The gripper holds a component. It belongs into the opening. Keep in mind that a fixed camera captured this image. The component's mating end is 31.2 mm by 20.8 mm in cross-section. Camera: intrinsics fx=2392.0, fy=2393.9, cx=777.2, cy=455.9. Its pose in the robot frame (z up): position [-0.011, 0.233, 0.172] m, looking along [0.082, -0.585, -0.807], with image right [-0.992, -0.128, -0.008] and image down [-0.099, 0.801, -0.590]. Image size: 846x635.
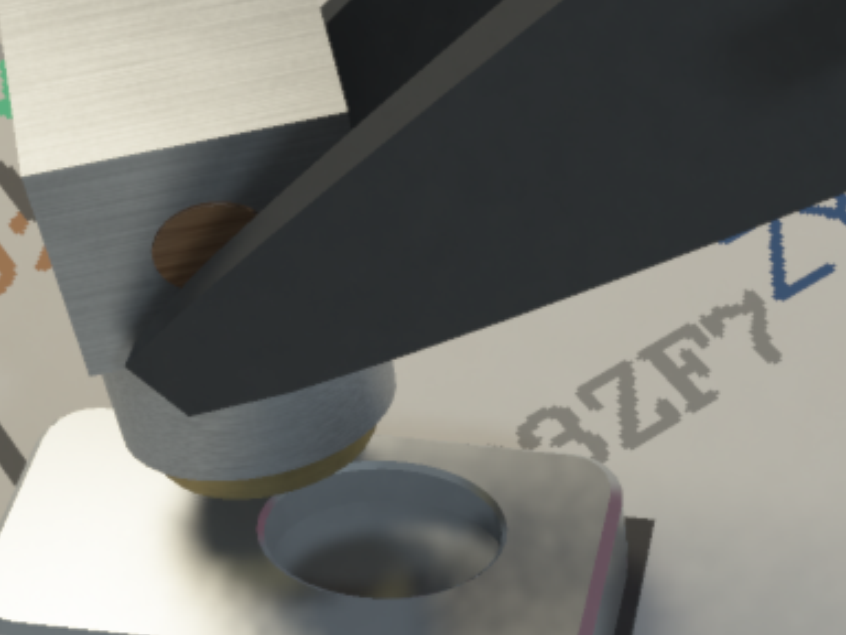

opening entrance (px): (382, 528)
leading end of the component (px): (269, 442)
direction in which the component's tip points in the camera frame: [0.00, 0.64, 0.77]
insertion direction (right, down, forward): [0.00, 0.66, 0.75]
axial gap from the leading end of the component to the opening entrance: 7.0 mm
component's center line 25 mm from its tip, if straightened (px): (240, 317)
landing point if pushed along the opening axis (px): (277, 474)
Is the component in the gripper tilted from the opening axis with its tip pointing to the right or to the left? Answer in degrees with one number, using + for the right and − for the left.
1
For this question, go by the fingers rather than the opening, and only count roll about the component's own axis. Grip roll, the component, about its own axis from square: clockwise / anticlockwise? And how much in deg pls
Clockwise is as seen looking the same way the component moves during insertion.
24 degrees anticlockwise
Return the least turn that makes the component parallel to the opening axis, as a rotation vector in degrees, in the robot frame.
[2, 0, 0]
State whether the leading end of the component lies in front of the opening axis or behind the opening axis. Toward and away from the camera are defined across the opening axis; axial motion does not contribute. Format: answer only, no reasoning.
behind
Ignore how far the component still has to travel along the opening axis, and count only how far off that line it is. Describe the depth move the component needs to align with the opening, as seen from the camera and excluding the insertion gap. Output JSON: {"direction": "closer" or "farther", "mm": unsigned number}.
{"direction": "closer", "mm": 14.1}
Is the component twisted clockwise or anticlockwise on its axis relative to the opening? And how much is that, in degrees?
24 degrees anticlockwise
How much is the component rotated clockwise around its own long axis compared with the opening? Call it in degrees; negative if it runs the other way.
-24
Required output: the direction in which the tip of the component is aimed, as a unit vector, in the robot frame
[0.00, 0.06, -1.00]
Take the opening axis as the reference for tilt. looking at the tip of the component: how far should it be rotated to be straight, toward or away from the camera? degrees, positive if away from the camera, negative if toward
-2°
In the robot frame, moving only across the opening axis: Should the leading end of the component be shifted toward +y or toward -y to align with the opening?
+y
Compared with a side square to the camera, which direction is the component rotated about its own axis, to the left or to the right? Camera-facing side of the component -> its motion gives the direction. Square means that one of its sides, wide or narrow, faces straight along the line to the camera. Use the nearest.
left
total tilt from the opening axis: 2 degrees
